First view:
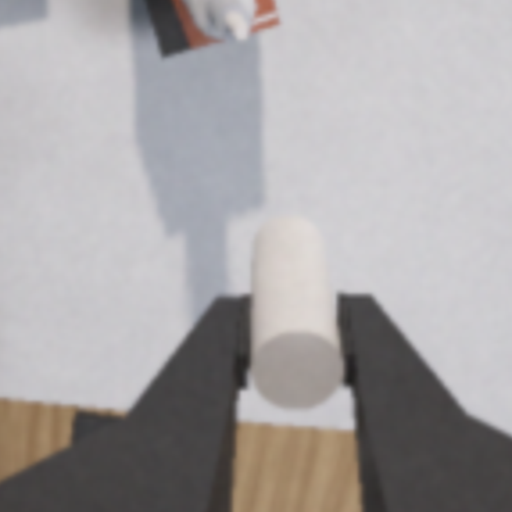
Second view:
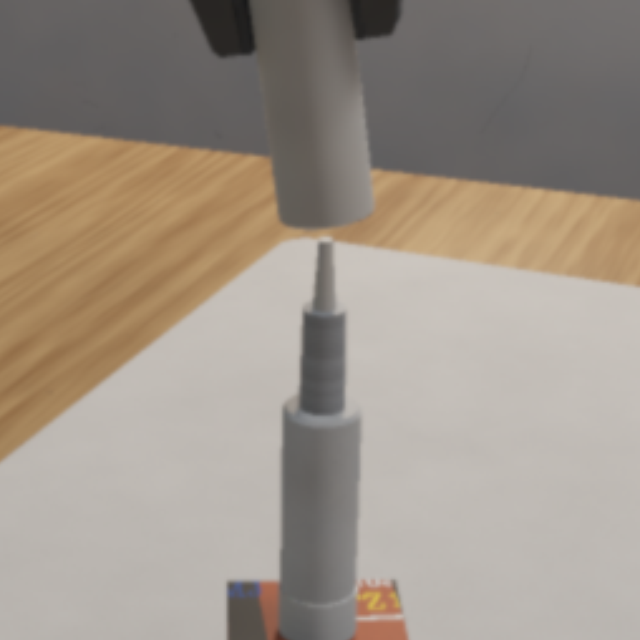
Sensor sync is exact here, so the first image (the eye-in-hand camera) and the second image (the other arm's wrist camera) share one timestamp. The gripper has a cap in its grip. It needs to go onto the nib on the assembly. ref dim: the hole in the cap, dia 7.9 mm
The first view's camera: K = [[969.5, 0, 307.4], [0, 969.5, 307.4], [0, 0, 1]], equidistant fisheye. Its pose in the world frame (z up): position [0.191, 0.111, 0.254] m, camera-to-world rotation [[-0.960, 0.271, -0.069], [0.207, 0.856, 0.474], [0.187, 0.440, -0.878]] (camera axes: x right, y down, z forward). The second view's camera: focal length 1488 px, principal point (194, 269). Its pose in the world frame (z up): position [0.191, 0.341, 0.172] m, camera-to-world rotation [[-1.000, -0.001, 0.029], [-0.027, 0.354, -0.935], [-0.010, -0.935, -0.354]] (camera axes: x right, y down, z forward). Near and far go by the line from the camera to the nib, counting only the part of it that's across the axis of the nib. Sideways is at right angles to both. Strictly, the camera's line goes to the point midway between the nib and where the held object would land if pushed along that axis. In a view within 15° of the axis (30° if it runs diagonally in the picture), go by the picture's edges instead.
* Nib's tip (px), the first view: (241, 33)
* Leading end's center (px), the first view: (287, 248)
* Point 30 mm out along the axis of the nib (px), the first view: (269, 73)
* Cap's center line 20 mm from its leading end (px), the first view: (292, 306)
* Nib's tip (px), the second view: (325, 239)
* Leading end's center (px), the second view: (326, 215)
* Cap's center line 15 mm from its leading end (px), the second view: (311, 91)
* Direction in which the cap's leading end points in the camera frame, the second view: [0.14, 0.94, 0.32]
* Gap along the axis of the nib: 14 mm
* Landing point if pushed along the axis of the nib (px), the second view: (324, 327)
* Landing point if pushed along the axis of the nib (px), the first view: (273, 216)

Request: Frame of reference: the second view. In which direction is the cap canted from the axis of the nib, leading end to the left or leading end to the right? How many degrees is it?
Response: Right, 8 deg

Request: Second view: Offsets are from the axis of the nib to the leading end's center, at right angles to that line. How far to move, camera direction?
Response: 32 mm away from the camera.

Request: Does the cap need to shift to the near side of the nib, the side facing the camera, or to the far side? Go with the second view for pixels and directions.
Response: far

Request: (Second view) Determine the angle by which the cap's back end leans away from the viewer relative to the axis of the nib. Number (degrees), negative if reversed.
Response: +1
